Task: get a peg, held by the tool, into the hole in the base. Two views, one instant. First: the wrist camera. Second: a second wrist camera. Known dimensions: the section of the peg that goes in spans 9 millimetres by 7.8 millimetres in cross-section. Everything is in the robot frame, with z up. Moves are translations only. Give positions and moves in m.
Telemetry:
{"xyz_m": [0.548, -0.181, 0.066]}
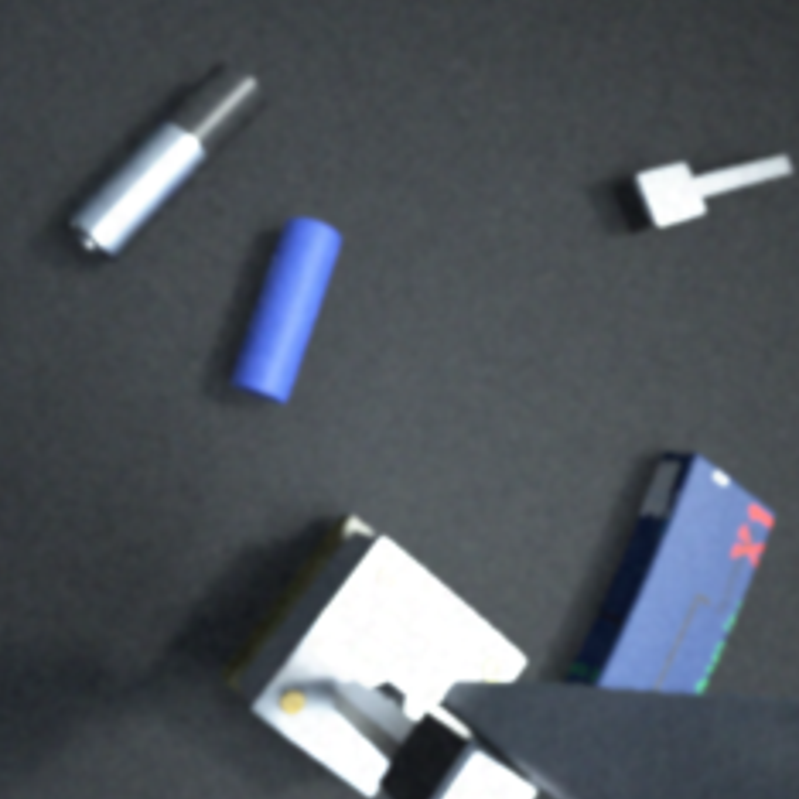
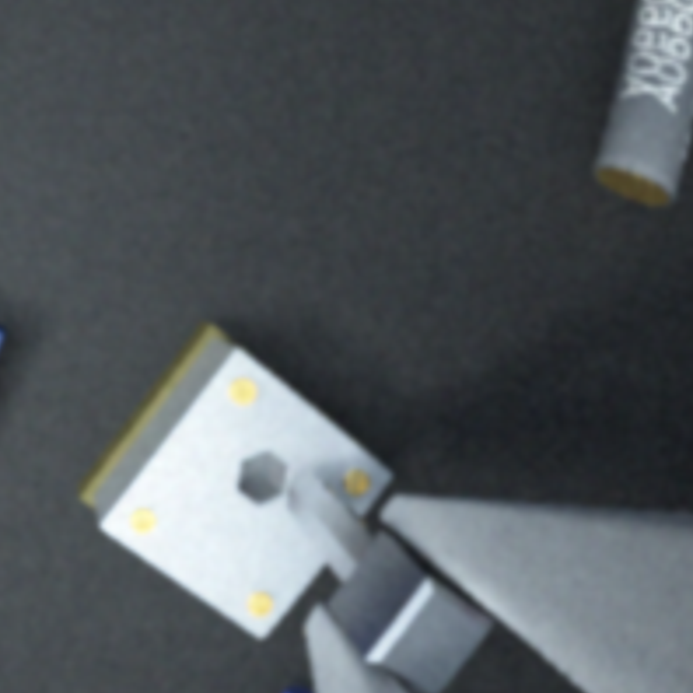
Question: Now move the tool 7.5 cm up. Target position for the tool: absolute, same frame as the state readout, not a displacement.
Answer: [0.548, -0.181, 0.141]
